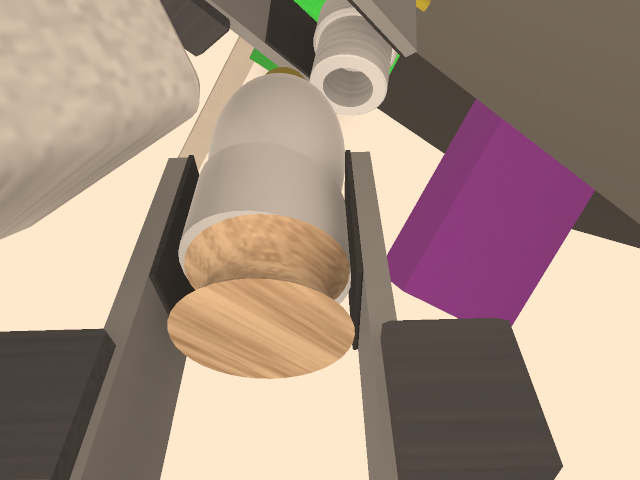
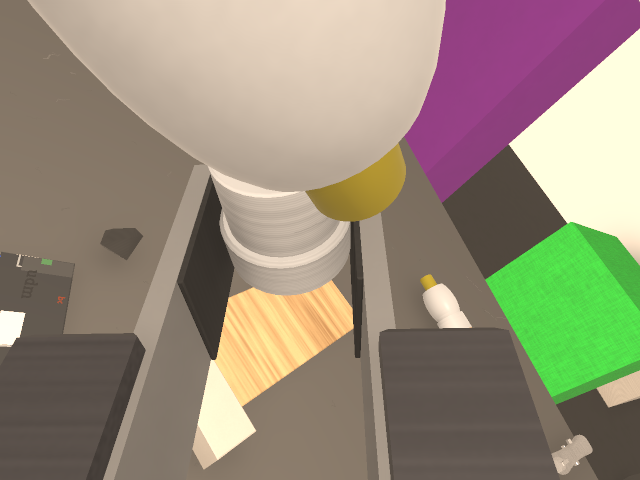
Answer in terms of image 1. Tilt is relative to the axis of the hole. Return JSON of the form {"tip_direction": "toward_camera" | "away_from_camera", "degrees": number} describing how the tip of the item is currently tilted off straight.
{"tip_direction": "away_from_camera", "degrees": 18}
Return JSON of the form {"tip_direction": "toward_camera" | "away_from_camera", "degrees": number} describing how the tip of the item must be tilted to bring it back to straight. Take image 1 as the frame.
{"tip_direction": "toward_camera", "degrees": 18}
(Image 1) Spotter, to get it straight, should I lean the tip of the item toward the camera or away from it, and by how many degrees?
Toward the camera, 18°
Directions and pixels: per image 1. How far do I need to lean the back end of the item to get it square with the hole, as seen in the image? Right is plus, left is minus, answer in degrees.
-7°
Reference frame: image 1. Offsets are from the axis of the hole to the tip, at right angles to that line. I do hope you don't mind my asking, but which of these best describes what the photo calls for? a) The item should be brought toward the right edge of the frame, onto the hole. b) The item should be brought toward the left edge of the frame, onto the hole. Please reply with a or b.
a
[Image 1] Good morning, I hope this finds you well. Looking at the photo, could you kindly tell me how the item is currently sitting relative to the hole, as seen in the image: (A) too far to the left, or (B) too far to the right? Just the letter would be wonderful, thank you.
A
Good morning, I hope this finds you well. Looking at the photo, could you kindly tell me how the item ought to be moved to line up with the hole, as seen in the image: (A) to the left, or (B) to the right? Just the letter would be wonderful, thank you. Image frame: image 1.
B
